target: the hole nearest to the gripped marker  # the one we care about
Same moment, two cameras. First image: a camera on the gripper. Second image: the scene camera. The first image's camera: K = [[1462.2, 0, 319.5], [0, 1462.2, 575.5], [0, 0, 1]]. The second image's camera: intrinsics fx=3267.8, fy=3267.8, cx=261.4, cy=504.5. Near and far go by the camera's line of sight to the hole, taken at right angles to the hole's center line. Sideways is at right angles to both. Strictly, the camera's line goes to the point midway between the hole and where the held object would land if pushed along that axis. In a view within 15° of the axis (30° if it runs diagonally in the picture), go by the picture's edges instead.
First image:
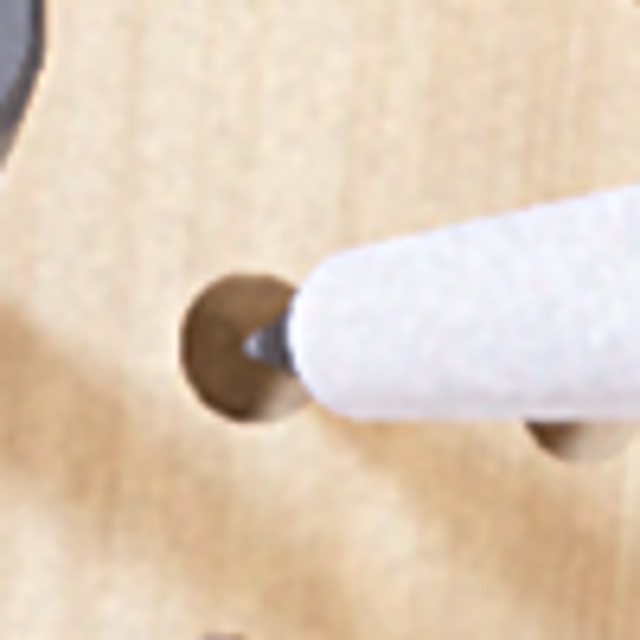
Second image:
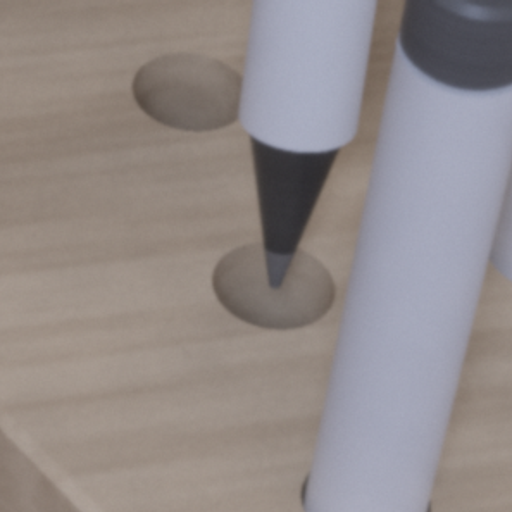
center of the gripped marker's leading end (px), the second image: (274, 285)
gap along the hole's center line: 0.3 mm
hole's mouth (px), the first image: (253, 348)
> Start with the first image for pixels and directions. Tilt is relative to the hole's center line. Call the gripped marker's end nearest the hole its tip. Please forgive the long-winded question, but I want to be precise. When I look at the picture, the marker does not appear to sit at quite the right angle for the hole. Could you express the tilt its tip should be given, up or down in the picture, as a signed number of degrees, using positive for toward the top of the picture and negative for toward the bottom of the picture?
-7°
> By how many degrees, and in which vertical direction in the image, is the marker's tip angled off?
7° up
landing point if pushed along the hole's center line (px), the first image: (251, 348)
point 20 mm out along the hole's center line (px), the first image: (303, 325)
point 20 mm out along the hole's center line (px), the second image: (292, 181)
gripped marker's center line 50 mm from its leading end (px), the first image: (499, 320)
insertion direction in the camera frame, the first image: [-0.29, -0.03, 0.96]
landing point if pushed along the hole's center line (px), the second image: (274, 286)
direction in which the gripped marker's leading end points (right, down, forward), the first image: [-0.45, -0.09, 0.89]
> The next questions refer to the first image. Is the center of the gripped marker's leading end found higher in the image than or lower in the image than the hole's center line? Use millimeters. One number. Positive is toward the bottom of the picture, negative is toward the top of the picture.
-0.2
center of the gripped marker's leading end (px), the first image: (251, 348)
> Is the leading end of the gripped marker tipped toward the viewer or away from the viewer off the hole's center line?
toward
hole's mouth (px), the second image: (273, 285)
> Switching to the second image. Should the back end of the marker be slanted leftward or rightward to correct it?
It should be slanted rightward.
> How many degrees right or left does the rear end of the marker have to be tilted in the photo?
2° right.
